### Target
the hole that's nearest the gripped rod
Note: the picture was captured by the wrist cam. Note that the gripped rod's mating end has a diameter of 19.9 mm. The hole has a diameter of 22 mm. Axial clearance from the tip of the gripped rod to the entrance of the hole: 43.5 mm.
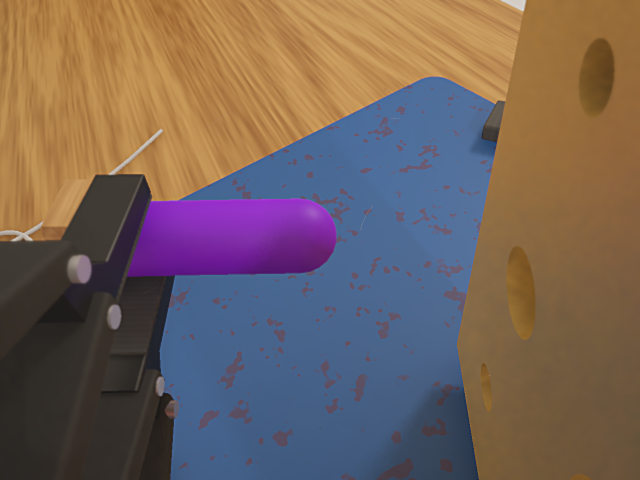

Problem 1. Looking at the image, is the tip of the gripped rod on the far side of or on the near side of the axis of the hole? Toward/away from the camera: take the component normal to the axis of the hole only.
far side
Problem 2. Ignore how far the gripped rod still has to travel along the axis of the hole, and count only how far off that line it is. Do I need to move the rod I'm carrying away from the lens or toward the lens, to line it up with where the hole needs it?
I need to move it toward the lens.
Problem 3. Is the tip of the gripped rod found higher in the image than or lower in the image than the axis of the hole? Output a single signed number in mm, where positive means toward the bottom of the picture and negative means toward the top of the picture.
-16
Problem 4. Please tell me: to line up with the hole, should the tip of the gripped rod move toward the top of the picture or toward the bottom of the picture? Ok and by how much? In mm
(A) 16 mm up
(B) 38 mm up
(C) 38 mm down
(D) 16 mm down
D
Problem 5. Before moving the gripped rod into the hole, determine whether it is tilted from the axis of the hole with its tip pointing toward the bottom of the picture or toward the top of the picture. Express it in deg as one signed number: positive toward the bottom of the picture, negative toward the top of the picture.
1
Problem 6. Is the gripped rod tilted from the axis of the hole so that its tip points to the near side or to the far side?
far side
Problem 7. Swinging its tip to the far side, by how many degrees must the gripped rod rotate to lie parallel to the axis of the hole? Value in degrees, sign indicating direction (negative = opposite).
-8
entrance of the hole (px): [519, 292]
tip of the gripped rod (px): [336, 235]
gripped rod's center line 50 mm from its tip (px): [147, 238]
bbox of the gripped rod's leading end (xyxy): [335, 228, 336, 242]
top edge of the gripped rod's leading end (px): [335, 228]
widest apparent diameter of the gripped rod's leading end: 15 px
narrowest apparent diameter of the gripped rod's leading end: 1 px
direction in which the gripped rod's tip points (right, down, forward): [1.00, -0.02, 0.01]
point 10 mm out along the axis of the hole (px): [475, 293]
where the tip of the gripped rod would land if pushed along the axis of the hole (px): [506, 226]
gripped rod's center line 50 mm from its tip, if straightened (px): [158, 244]
